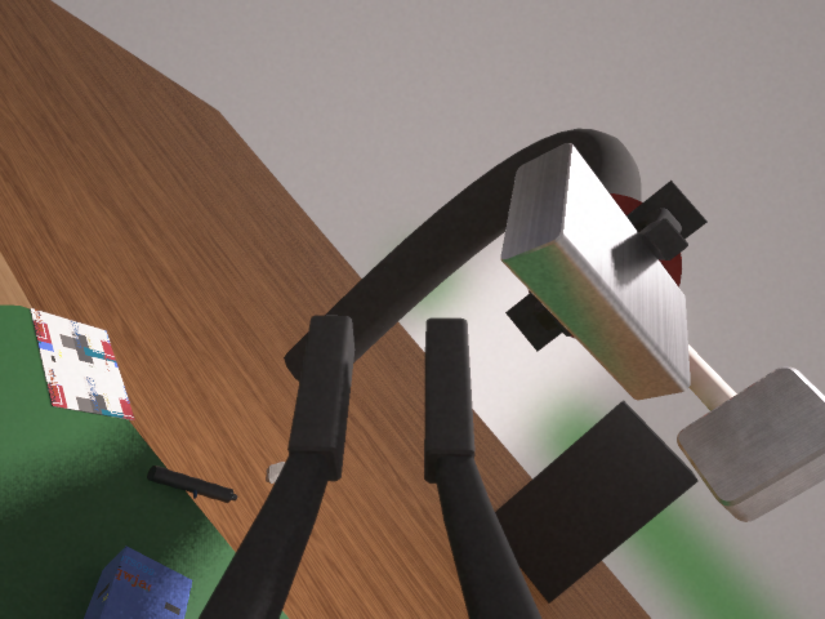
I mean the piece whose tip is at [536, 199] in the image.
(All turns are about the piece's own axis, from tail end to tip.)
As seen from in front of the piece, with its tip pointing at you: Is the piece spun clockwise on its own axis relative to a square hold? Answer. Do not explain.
yes

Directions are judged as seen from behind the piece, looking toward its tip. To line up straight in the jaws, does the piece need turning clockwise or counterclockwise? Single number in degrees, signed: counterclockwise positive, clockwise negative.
-30

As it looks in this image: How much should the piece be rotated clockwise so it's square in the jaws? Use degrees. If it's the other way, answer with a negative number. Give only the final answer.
-30
